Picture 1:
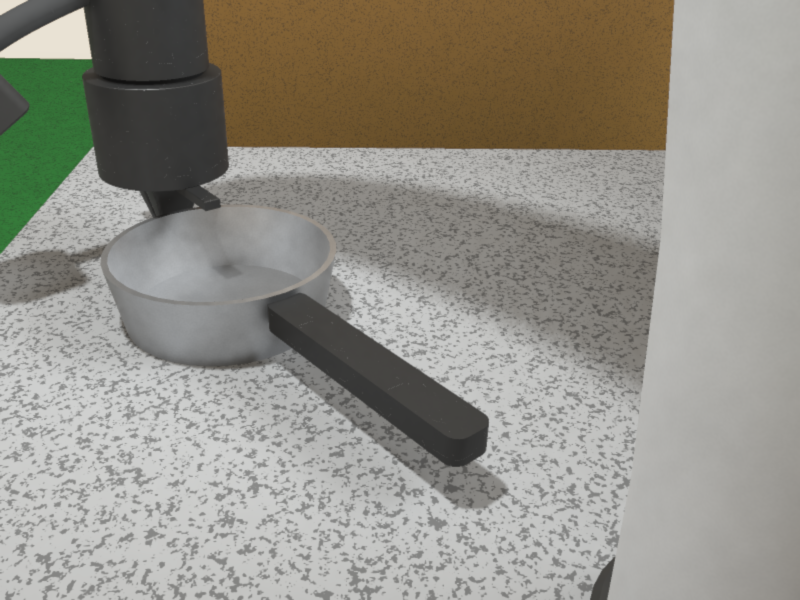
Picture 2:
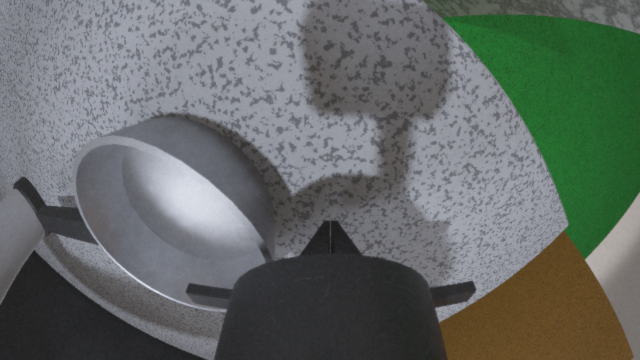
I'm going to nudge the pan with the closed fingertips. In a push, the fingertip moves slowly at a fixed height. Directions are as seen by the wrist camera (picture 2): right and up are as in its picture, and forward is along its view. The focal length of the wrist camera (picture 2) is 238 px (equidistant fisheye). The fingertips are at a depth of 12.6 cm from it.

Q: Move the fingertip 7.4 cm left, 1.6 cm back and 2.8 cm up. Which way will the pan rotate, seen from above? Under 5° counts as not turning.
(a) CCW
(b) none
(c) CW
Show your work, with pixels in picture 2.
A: The push goes from (330, 225) to (187, 174).
In picture 2, it goes mostly left.
The center of mass is at (162, 217). Projected to the push's height, it's at (167, 210).
The push's line passes above the center of mass.
Pushing left, above the center of mass, turns it counterclockwise.
Answer: a

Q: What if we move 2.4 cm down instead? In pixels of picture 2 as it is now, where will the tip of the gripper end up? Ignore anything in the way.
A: (330, 267)

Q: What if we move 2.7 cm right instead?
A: (380, 224)

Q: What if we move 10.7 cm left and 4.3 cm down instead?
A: (168, 282)

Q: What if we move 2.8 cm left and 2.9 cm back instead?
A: (267, 237)
